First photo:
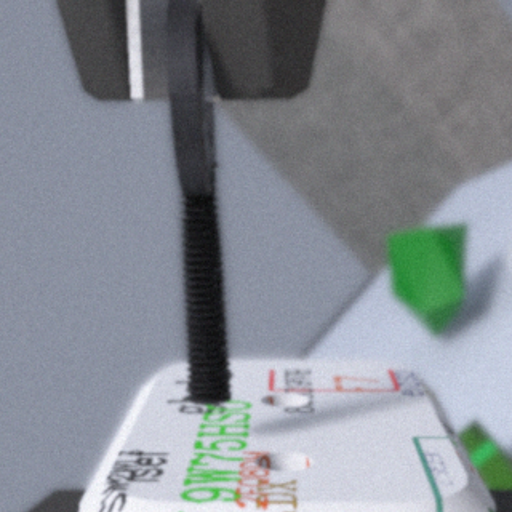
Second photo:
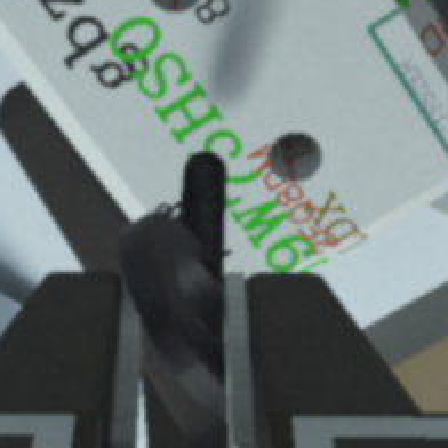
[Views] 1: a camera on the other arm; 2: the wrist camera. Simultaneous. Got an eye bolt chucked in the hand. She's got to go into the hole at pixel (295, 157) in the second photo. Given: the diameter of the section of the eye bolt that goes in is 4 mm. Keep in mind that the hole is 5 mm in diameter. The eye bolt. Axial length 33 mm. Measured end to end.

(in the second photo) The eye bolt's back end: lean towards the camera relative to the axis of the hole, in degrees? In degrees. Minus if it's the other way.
0
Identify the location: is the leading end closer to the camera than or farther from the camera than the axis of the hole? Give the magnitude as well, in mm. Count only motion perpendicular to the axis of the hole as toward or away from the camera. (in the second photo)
Closer, 1.4 mm
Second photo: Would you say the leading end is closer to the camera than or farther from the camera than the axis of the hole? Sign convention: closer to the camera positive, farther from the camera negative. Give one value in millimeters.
1.4
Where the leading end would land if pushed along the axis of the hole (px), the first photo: (211, 443)
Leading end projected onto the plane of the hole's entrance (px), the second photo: (204, 152)
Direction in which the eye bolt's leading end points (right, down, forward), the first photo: [0.03, 0.96, 0.27]
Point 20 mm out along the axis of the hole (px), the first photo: (283, 221)
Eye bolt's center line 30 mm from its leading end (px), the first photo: (190, 37)
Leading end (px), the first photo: (210, 400)
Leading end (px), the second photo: (205, 170)
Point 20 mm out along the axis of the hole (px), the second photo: (312, 258)
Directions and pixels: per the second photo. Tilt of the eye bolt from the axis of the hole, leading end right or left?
Right
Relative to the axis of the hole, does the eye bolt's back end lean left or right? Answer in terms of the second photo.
Left
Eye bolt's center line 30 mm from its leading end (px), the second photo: (192, 343)
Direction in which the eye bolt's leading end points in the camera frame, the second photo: [0.05, -0.43, 0.90]
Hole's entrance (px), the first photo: (284, 461)
